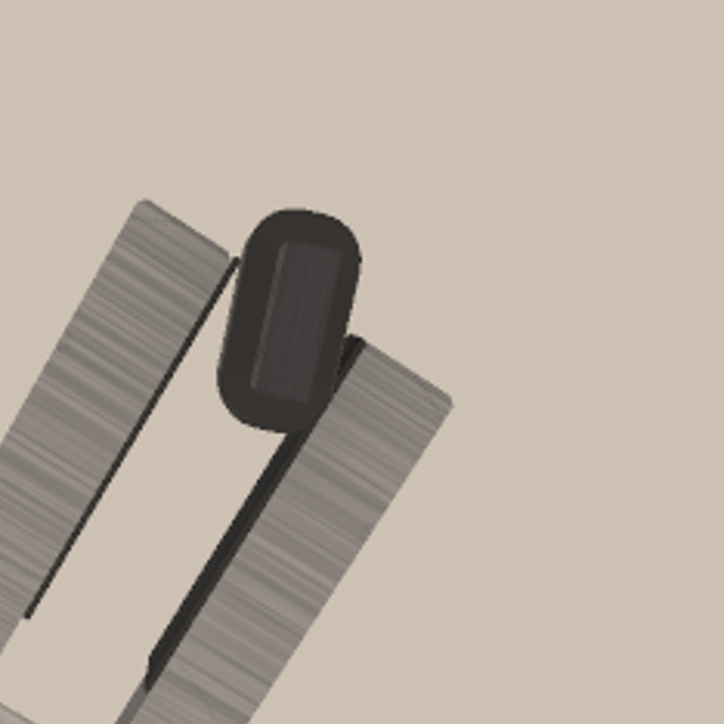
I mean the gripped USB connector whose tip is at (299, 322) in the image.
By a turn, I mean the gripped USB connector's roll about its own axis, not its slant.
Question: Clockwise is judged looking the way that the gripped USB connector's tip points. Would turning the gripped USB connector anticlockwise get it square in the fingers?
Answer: yes
